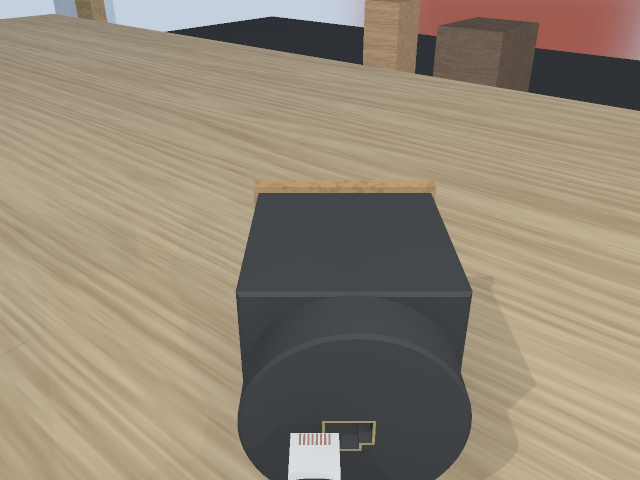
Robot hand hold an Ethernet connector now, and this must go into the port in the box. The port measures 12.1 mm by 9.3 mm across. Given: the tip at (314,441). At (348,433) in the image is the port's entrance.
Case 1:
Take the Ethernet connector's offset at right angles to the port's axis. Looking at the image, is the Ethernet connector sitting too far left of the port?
Yes
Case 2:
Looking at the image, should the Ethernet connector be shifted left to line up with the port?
No
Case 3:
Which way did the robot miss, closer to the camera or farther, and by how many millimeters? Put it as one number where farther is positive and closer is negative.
-4.1 mm
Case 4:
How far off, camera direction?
4.1 mm too close to the camera.
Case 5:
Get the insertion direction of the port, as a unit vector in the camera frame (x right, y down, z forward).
[0.00, -0.47, 0.88]
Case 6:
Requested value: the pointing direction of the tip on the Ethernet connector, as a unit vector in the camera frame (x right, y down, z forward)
[0.00, -0.47, 0.88]
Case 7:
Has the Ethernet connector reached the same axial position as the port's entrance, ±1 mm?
No
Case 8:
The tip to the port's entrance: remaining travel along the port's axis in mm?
6.5 mm
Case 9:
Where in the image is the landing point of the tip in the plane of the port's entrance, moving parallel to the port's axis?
(315,421)
